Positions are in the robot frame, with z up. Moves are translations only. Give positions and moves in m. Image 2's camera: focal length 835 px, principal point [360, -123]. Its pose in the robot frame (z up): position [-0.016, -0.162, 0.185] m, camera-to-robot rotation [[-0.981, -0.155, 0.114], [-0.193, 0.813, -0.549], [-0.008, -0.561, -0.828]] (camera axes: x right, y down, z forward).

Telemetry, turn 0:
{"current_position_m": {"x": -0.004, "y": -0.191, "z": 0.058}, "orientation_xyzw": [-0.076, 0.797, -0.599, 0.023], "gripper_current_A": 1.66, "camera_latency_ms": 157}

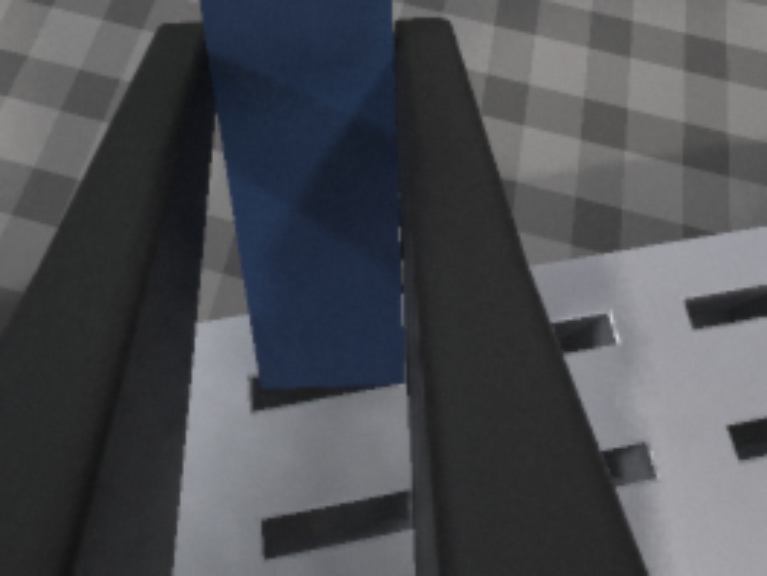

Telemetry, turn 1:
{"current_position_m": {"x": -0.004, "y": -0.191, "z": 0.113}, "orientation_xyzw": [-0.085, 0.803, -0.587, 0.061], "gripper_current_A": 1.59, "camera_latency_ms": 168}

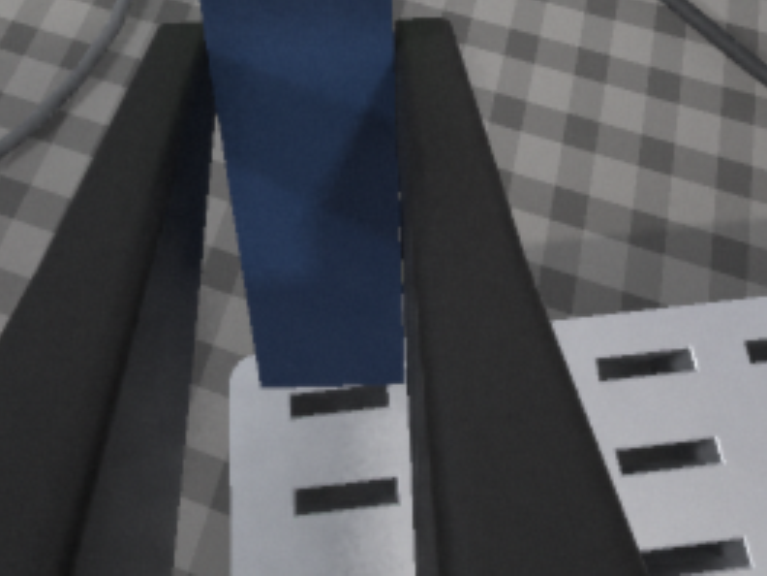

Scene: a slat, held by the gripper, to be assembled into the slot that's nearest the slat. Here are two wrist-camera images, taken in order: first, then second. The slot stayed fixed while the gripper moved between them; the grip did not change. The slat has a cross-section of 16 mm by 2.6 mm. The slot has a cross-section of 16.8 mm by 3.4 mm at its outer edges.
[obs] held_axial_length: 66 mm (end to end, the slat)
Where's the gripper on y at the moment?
-0.191
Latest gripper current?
1.59 A
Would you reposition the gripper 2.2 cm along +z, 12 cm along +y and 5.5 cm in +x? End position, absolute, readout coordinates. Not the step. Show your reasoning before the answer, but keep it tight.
Now at {"x": -0.004, "y": -0.191, "z": 0.113}
Move by {"x": 0.055, "y": 0.120, "z": 0.022}
x: -0.004 + 0.055 = 0.051
y: -0.191 + 0.120 = -0.071
z: 0.113 + 0.022 = 0.135
Answer: {"x": 0.051, "y": -0.071, "z": 0.135}
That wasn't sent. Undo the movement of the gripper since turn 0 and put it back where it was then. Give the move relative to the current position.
{"x": 0.000, "y": 0.000, "z": -0.055}
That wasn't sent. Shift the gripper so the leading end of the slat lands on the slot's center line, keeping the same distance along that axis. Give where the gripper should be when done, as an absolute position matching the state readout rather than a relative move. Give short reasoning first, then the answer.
Now at {"x": -0.004, "y": -0.191, "z": 0.113}
Move by {"x": 0.001, "y": 0.000, "z": 0.000}
x: -0.004 + 0.001 = -0.003
y: -0.191 + 0.000 = -0.191
z: 0.113 + 0.000 = 0.113
Answer: {"x": -0.003, "y": -0.191, "z": 0.113}
